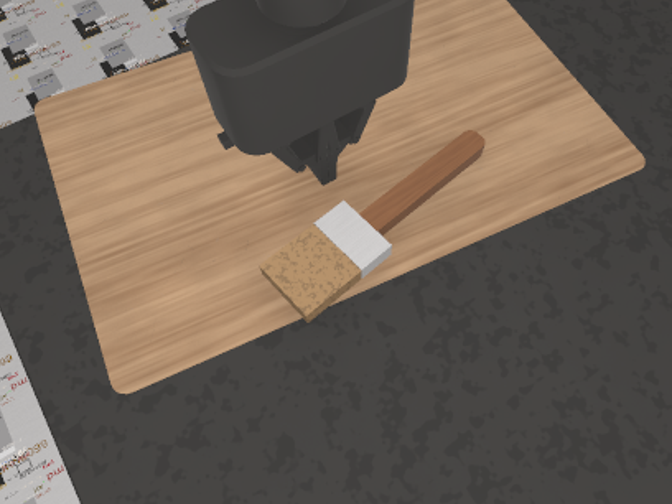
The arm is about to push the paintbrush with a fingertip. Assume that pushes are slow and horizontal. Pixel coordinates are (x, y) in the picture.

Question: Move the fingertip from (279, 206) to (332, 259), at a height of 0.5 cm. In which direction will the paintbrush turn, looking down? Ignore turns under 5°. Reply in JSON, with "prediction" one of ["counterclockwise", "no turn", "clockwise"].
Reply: {"prediction": "counterclockwise"}
